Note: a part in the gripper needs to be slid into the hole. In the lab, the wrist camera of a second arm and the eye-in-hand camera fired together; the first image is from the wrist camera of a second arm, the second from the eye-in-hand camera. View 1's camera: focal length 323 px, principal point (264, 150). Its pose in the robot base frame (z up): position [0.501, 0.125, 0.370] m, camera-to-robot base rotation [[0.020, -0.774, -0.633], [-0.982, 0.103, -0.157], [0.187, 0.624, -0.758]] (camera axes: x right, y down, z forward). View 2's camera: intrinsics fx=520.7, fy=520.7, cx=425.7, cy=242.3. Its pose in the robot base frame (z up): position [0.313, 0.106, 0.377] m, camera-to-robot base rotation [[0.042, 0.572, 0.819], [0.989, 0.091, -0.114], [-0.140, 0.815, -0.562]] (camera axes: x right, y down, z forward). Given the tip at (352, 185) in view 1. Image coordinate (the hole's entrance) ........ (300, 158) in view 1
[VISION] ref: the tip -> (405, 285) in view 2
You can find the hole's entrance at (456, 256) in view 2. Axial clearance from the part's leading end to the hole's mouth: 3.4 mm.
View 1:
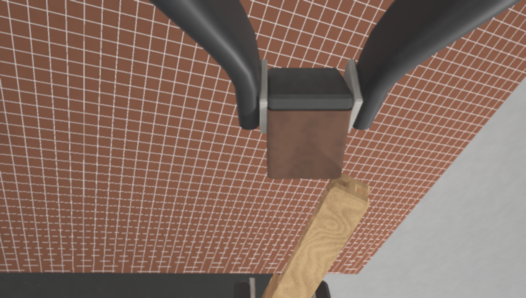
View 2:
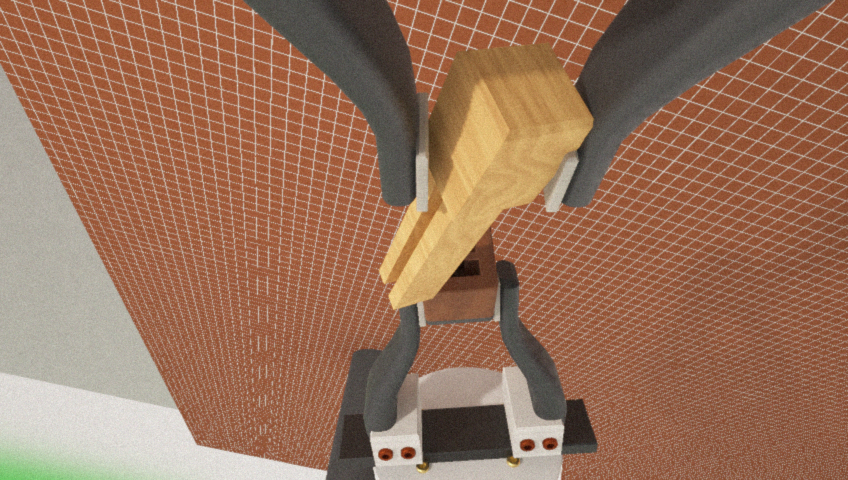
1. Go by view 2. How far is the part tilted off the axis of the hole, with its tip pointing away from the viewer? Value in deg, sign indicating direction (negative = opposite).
+4

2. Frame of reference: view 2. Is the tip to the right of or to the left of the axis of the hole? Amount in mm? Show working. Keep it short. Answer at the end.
Tip at (405, 285), hole at (456, 256)
Gap along the axis ≈ 3.4 mm
Pushed straight in, it lands at (406, 290)
Its miss has a component of 53.5 px to the left
Scale that way ≈ 3.61 px/mm
Offset = 53.5 / 3.61 = 14.8 mm
So: left, 14.8 mm

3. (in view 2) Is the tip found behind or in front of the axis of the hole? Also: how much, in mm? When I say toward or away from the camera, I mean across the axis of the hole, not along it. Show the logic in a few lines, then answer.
View 2: tip at (405, 285), hole at (456, 256)
View 1: tip at (352, 185), hole at (300, 158)
Let g be the gap along the axis, d the offset away from view 2's camera, and s the offset to the right in view 2
s ≈ -14.8 mm
In view 2 it looks -7.5 mm out along the axis: 0.46 g + 0.88 d + 0.1 s = -7.5
In view 1 it looks 6.8 mm out along the axis: 0.83 g - 0.56 d + 0.05 s = 6.8
Solving: g = 3.3 mm, d = -8.6 mm
So: in front, 8.6 mm

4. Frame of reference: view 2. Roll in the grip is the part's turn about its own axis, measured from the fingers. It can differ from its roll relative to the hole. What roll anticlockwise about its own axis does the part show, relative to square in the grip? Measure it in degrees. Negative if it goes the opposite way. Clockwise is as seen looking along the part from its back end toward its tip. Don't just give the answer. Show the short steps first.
Across its tip, its midline runs from (399, 268) to (412, 302)
Square in the fingers, that would run from (405, 268) to (405, 303)
So it's rolled about 22° anticlockwise
So: +22

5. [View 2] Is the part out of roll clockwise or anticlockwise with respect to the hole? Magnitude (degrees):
anticlockwise, 19°

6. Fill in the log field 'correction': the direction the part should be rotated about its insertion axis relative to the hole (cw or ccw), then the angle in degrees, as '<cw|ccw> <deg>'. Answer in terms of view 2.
cw 19

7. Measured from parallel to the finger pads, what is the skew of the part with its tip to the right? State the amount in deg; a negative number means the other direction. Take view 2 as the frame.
-15
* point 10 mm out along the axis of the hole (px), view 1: (298, 183)
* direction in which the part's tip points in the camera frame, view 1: [0.31, -0.82, -0.48]
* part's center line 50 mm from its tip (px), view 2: (466, 186)
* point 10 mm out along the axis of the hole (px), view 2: (456, 239)
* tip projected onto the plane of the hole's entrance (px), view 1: (354, 176)

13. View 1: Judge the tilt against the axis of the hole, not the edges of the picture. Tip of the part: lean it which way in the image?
Left

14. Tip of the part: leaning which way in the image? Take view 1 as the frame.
Right

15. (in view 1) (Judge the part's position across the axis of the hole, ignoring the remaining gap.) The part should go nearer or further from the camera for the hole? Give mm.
Further, 5.6 mm.
